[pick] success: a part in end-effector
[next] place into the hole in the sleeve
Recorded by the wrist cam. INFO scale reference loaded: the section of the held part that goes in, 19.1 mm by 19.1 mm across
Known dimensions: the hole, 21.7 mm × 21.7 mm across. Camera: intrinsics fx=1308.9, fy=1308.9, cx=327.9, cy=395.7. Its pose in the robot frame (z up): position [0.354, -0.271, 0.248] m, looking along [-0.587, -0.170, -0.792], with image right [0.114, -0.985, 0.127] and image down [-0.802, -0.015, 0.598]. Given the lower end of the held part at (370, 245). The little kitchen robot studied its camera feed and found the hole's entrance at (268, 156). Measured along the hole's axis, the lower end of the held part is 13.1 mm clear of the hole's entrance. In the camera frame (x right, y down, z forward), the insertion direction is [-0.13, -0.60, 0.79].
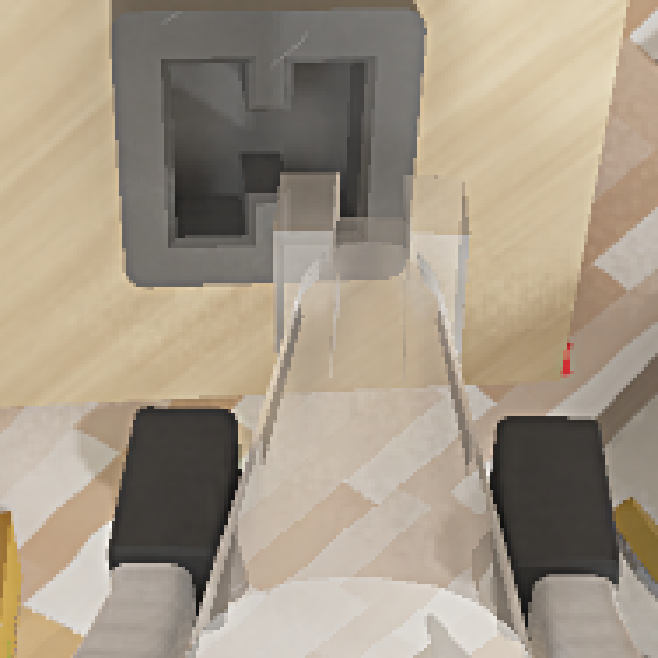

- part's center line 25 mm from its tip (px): (367, 376)
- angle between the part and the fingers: 8 deg
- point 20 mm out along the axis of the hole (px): (286, 244)
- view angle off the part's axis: 29 deg
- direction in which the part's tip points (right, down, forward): [0.04, -0.59, 0.81]
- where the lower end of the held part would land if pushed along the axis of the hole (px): (353, 189)

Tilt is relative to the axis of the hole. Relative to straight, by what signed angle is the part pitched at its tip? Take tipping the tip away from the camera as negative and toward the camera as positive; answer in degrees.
-3°

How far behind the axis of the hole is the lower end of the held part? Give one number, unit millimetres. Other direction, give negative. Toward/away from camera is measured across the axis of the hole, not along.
+7

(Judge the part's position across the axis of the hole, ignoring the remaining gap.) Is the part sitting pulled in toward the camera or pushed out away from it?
Pushed out away from the camera, 7 mm.

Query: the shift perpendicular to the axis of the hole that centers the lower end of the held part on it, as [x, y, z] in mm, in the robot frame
[3.8, 10.4, 0.0]

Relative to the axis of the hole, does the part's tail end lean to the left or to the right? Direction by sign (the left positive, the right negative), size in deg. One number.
+9

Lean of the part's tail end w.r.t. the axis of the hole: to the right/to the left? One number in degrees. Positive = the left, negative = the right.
+9

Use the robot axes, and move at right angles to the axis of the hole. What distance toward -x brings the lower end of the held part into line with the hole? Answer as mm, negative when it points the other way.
-4

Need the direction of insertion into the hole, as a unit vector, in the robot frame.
[0.00, 0.00, -1.00]
